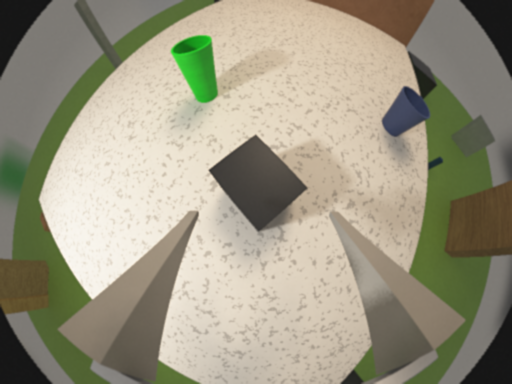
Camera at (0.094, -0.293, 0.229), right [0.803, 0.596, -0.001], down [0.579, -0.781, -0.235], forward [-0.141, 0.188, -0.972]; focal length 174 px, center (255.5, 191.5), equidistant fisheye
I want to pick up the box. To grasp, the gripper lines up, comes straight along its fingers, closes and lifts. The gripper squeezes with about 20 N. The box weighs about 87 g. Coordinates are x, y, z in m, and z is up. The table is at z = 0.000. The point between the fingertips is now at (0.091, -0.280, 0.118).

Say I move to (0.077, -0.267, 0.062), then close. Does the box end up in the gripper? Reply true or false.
false

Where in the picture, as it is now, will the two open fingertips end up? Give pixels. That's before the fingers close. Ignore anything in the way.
(214, 200) and (302, 201)

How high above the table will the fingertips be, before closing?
0.062 m

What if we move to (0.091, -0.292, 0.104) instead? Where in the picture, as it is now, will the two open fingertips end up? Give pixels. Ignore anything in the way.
(195, 227) and (313, 229)

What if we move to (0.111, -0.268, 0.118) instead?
(232, 217) and (357, 216)

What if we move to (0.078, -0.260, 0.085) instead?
(213, 190) and (313, 191)

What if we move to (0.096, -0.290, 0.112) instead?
(197, 229) and (324, 229)

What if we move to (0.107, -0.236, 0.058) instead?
(256, 194) and (337, 195)

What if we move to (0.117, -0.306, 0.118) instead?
(205, 268) and (337, 266)

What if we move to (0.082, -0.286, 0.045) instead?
(210, 220) and (292, 221)
